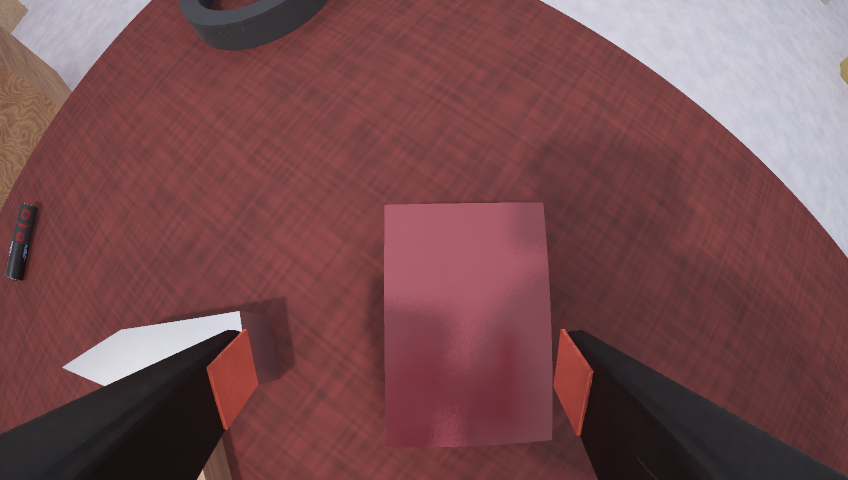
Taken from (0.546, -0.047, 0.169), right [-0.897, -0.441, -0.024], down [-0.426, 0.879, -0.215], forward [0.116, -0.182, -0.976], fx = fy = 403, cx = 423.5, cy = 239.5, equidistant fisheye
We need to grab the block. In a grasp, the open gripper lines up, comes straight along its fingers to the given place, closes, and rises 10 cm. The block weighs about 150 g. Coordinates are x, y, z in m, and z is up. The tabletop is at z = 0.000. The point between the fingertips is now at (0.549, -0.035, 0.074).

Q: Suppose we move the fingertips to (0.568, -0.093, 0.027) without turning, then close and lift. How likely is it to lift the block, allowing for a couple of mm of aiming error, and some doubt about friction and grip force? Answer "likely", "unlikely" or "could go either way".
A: could go either way
